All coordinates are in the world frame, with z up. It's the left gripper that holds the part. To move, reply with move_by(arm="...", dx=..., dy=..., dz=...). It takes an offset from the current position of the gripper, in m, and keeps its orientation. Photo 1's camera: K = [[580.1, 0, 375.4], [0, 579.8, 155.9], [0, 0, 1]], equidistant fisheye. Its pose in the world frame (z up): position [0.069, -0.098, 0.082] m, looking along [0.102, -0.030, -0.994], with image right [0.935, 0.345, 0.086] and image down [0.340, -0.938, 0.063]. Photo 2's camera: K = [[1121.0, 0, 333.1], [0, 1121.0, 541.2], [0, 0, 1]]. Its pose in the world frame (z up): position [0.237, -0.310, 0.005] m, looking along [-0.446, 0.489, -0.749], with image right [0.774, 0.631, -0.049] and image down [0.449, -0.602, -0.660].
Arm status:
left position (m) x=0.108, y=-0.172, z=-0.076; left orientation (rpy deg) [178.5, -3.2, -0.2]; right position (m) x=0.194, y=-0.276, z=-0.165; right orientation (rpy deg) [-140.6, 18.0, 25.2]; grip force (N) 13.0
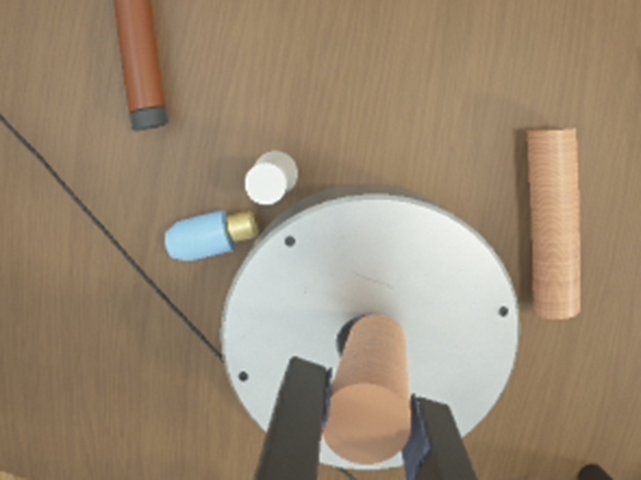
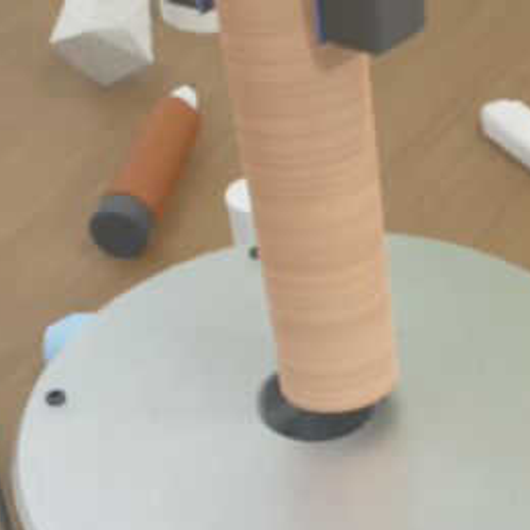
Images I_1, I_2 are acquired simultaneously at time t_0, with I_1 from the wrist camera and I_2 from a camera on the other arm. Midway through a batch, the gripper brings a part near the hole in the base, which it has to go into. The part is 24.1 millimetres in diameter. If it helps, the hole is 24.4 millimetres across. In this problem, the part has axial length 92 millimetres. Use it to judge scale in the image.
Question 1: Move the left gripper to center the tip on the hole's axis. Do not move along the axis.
move_by(arm="left", dx=-0.003, dy=-0.004, dz=0.000)
